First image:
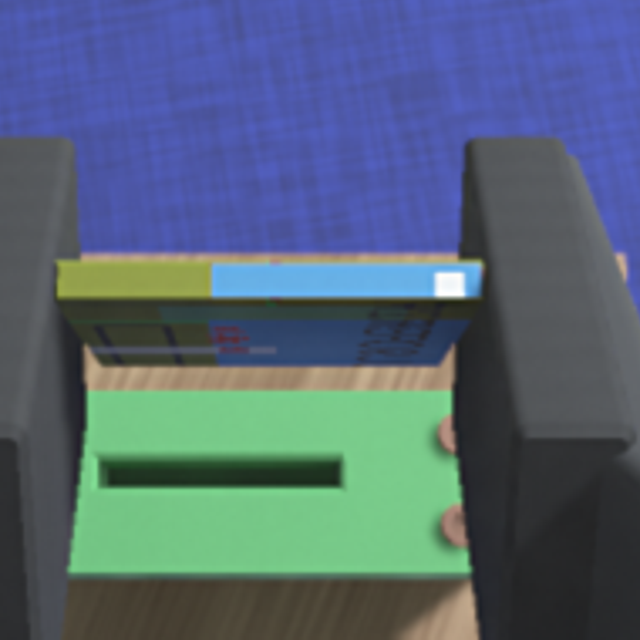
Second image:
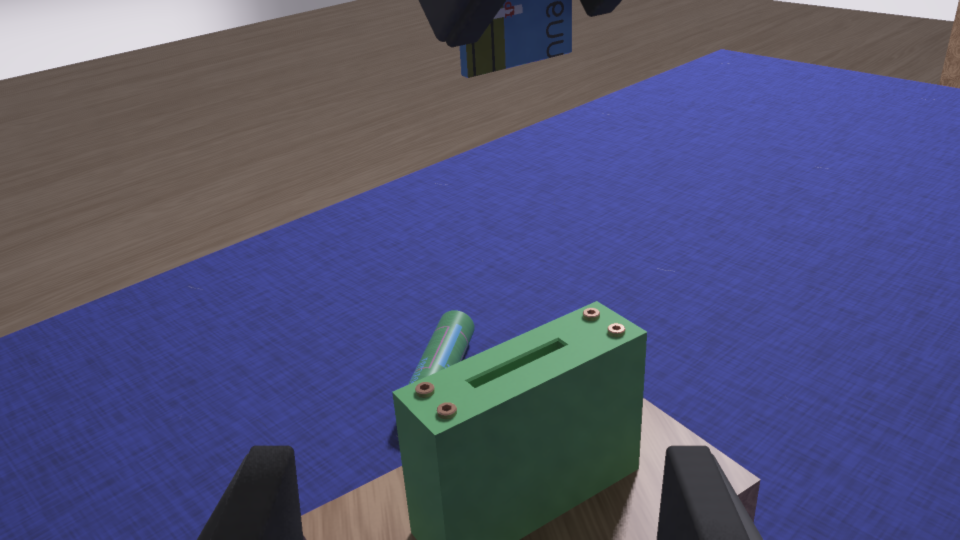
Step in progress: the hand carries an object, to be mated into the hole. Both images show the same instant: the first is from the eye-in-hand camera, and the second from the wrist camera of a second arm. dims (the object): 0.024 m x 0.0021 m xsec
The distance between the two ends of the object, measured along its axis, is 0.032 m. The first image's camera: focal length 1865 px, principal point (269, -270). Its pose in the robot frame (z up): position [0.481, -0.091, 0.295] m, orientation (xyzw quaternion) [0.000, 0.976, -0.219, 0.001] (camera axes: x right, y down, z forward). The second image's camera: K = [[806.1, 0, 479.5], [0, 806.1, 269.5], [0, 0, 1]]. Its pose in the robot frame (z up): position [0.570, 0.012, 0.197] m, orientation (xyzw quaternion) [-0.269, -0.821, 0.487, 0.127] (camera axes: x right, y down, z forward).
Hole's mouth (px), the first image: (218, 473)
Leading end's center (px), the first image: (270, 352)
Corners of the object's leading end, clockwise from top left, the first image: (102, 337), (437, 337), (438, 368), (101, 368)
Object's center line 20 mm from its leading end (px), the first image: (269, 311)
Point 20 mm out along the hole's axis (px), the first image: (212, 458)
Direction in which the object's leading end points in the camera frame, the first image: [0.00, 0.43, 0.90]
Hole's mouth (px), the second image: (517, 361)
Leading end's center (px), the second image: (518, 64)
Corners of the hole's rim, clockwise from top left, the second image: (467, 380), (557, 339), (565, 344), (474, 386)
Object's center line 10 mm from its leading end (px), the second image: (516, 8)
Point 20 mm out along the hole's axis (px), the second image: (515, 282)
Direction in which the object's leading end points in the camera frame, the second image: [0.05, 0.87, 0.49]
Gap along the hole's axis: 63.3 mm
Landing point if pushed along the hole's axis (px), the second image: (526, 344)
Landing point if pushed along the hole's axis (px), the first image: (271, 431)

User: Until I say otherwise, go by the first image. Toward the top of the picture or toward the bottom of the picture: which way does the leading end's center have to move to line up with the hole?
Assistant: Down

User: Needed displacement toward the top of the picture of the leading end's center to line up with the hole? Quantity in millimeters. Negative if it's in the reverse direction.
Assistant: -4.0

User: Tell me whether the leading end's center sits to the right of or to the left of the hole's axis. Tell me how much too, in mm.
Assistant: 5.4 mm right
